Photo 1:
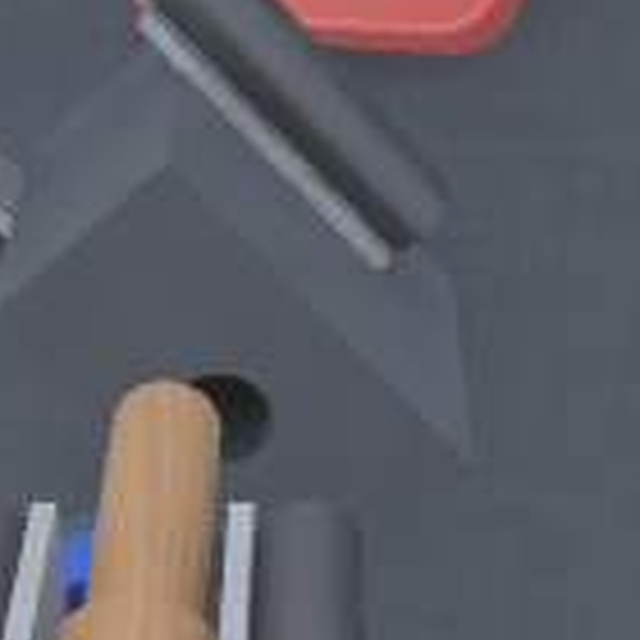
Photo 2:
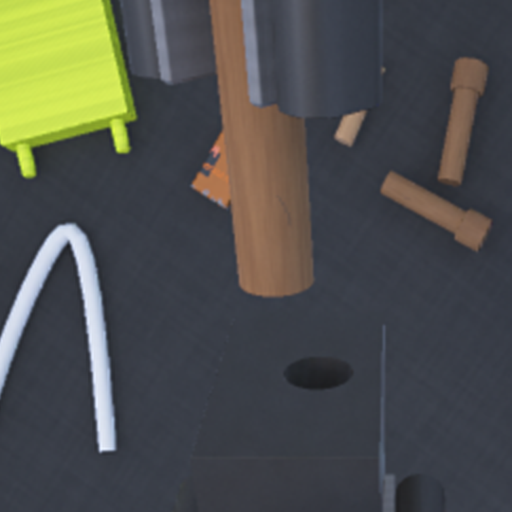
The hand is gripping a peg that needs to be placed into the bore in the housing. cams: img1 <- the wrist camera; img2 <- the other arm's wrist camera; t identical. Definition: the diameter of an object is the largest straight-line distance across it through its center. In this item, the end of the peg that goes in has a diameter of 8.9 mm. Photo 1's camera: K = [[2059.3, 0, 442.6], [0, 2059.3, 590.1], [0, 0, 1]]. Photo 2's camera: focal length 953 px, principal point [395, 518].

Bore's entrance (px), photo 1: [220, 419]
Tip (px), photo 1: [167, 428]
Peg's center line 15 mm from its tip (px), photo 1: [154, 526]
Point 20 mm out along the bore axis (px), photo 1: [210, 539]
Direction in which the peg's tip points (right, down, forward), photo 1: [-0.05, -0.57, 0.82]
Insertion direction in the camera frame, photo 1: [-0.05, -0.57, 0.82]
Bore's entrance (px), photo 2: [318, 372]
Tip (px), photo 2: [276, 281]
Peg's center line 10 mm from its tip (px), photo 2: [270, 197]
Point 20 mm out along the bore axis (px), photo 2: [310, 230]
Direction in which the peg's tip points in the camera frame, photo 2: [0.00, 0.80, 0.60]
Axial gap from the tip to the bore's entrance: 17.2 mm
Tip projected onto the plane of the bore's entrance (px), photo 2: [286, 406]
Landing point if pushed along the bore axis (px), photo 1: [179, 330]
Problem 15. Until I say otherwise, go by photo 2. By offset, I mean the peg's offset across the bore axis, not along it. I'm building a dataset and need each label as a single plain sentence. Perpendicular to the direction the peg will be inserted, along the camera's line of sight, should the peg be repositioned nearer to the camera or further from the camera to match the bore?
It should be repositioned further from the camera.
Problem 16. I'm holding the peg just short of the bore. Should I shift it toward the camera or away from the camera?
I should shift it away from the camera.
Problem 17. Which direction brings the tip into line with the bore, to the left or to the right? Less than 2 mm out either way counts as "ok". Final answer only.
Right
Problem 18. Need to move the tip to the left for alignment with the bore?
No
